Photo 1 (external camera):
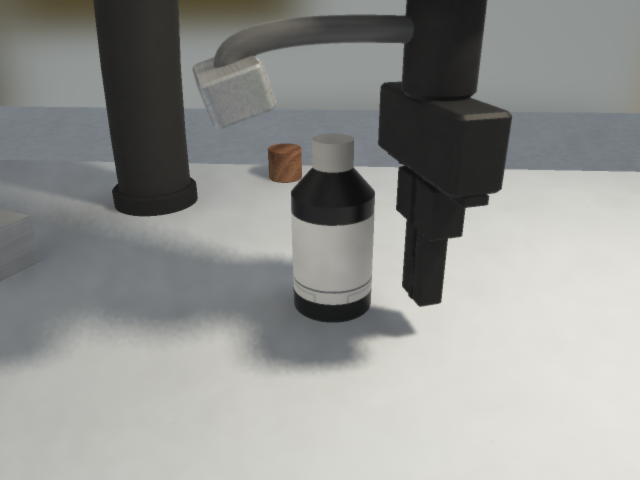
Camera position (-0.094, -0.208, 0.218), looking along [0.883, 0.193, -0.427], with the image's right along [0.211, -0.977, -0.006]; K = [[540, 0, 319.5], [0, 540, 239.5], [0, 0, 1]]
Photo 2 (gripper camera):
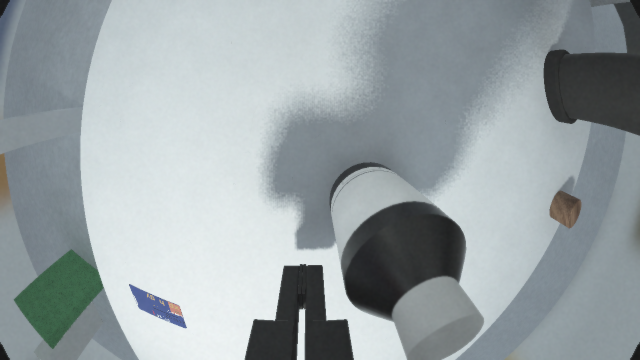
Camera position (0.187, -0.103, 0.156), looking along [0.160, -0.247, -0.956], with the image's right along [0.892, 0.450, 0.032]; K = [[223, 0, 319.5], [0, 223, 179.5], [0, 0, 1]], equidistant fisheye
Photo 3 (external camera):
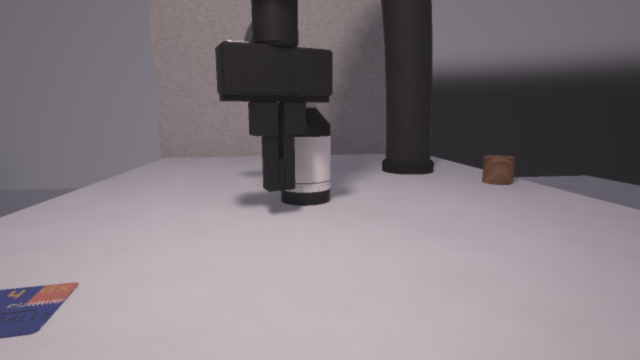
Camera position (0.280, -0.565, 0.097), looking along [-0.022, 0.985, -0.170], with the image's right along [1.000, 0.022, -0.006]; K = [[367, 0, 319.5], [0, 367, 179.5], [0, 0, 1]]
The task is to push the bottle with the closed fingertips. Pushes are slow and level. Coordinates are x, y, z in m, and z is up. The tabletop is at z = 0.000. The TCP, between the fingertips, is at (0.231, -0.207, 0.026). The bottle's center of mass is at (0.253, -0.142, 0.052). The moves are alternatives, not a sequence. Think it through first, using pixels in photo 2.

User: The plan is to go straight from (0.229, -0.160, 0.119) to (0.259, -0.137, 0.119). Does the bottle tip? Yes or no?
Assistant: Center of mass: (387, 233)
Path: (351, 352) to (458, 321)
The push is 0.119 m up, and the edge of the base is 0.029 m past the center of mass.
Tipping takes table friction over about 0.2, and most tables have more.
Answer: Yes

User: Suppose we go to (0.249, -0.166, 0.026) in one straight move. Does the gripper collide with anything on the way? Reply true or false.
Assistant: Path of the gripper's tip: (303, 272) to (352, 240)
Height above the table: 0.026 m to 0.026 m
After 0.017 m, a finger hits the bottle at (377, 315).
Answer: true
